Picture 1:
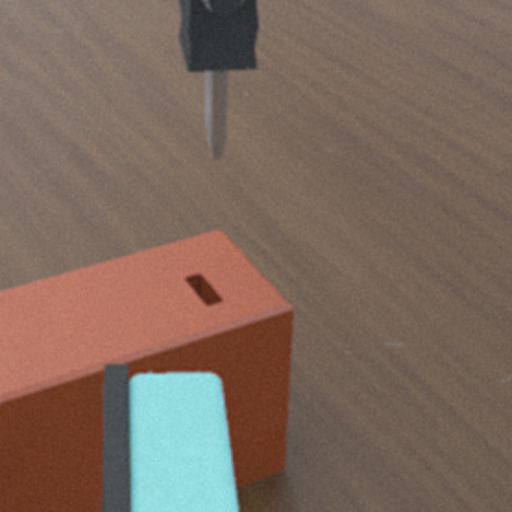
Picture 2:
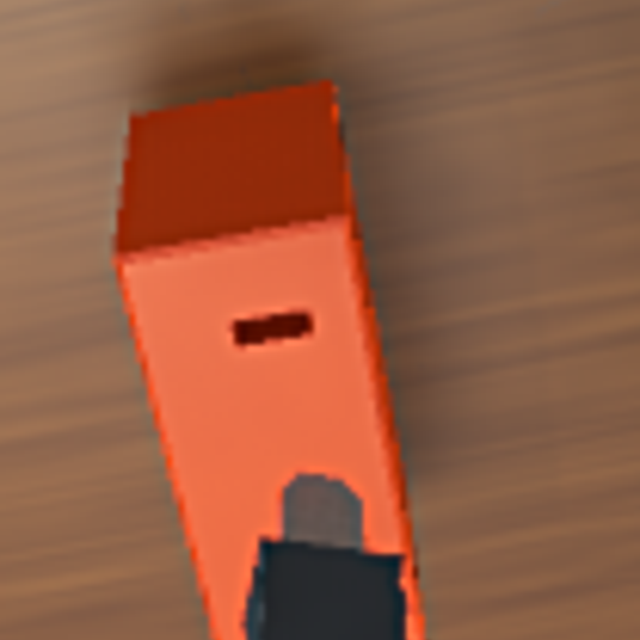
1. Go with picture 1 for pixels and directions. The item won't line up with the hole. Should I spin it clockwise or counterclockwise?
Spin it 20° counterclockwise.
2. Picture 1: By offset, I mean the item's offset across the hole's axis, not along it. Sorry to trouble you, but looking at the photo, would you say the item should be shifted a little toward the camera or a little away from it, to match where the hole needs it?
away
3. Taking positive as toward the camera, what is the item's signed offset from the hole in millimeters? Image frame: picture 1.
+3.7 mm
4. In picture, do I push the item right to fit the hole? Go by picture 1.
No
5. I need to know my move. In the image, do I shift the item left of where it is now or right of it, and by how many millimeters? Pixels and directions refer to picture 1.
Left of it, 1.6 mm
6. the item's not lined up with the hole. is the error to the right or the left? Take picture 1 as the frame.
to the right
